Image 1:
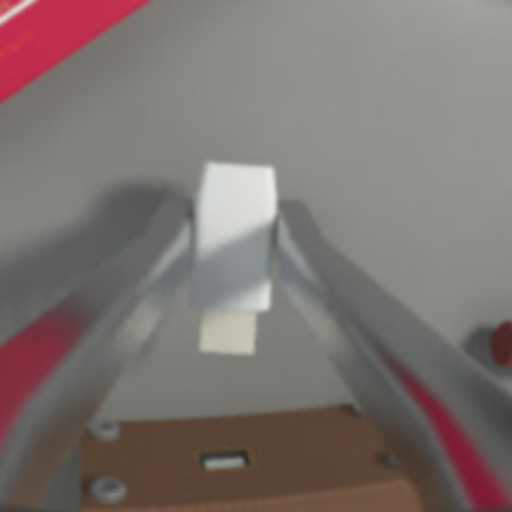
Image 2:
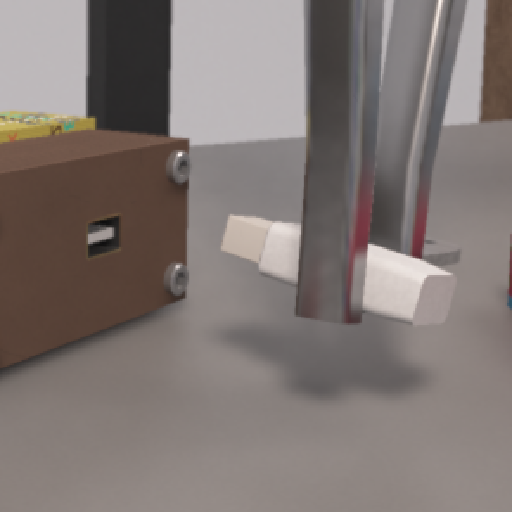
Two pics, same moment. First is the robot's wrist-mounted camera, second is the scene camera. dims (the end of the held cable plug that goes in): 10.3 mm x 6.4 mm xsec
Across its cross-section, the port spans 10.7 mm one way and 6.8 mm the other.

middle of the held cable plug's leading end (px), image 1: (226, 349)
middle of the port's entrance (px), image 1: (224, 458)
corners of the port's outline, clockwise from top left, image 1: (197, 452), (245, 448), (251, 465), (201, 469)
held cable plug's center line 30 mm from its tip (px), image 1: (235, 198)
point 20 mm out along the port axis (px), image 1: (224, 379)
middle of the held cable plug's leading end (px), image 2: (239, 233)
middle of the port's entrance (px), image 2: (104, 236)
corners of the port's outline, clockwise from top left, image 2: (88, 223), (120, 214), (119, 248), (87, 257)
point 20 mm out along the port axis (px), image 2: (193, 251)
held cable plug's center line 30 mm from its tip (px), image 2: (396, 286)
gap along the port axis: 29.2 mm
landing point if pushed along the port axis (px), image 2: (105, 213)
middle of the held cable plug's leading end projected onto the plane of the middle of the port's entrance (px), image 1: (226, 470)
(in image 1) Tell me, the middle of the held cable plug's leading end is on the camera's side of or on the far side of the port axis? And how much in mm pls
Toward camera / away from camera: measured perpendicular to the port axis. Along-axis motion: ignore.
camera's side, 4.5 mm
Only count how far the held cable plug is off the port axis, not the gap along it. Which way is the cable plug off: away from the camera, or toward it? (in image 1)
toward
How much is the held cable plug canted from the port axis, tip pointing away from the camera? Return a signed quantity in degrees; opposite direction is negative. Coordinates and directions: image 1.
-8.7
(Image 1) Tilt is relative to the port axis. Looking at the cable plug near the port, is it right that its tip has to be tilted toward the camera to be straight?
No
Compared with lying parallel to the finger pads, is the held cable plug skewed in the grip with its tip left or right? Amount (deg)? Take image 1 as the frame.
left, 2.8 degrees
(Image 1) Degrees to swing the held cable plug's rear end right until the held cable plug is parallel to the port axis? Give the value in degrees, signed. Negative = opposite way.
-3.1
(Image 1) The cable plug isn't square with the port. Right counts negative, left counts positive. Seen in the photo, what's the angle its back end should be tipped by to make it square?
3.1°
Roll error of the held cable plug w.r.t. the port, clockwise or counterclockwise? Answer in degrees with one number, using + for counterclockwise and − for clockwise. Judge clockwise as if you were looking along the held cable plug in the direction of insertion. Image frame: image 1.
-10.3
